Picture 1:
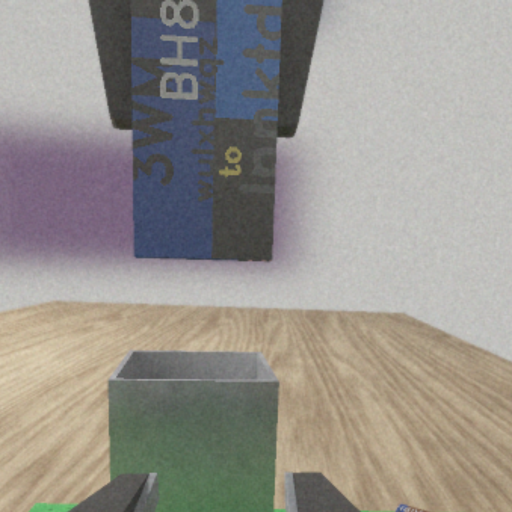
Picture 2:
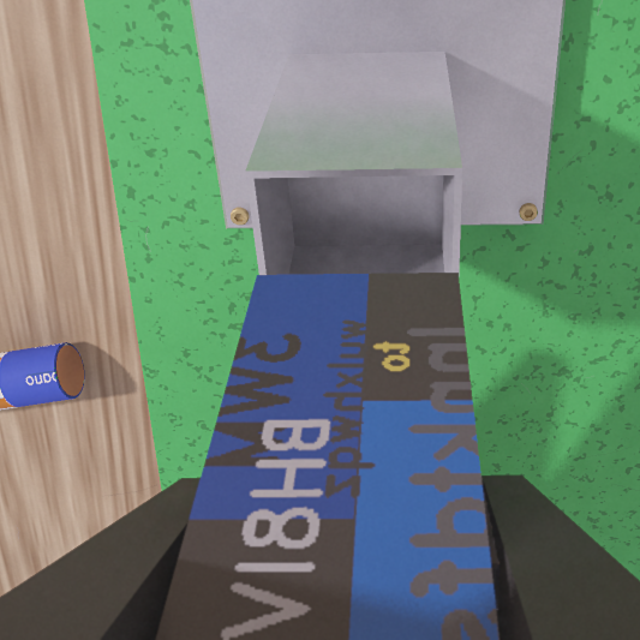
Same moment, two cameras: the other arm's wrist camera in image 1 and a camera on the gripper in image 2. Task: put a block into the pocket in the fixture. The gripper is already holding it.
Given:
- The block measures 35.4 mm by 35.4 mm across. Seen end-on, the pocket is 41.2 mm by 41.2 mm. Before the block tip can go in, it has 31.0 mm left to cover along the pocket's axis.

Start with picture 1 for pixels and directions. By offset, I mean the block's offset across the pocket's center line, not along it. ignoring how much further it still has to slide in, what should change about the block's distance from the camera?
make it farther
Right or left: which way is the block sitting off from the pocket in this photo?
right
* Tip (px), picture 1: (203, 259)
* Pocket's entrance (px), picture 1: (195, 363)
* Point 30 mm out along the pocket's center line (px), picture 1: (196, 262)
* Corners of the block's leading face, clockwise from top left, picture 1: (135, 257), (148, 256), (257, 260), (270, 261)
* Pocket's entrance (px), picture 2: (358, 262)
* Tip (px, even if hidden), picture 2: (361, 352)
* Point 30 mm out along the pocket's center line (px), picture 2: (351, 345)
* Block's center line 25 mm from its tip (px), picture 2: (355, 445)
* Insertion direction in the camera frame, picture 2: [0.01, -0.57, 0.82]
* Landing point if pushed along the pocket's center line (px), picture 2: (367, 266)
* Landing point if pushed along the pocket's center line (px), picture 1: (201, 364)
